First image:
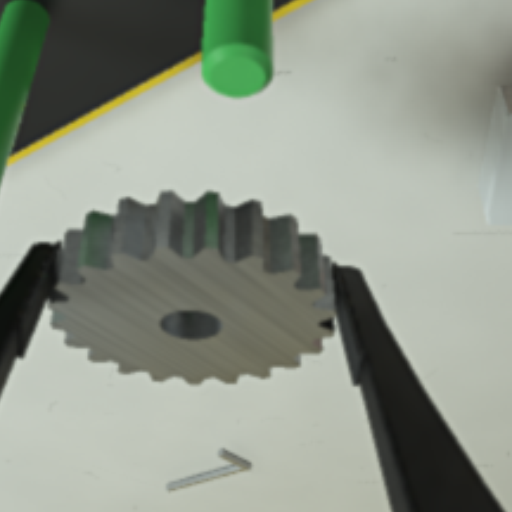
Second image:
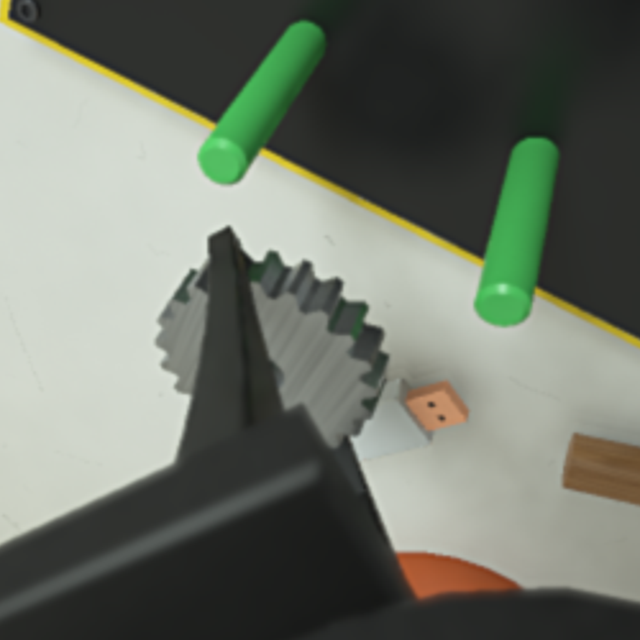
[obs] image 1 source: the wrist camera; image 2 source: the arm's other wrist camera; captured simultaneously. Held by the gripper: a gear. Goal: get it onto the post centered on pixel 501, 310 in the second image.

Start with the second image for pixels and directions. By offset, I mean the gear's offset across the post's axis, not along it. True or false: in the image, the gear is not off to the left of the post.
False

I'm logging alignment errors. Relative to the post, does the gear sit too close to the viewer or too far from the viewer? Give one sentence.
It sits too far from the viewer.

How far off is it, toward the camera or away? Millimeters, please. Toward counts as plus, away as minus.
-21.1 mm

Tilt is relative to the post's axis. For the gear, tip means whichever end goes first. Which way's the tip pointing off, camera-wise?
Toward the camera.

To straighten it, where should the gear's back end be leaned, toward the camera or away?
It should be leaned toward the camera.

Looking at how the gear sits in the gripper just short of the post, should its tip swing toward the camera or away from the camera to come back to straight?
Its tip should swing 2° away from the camera.
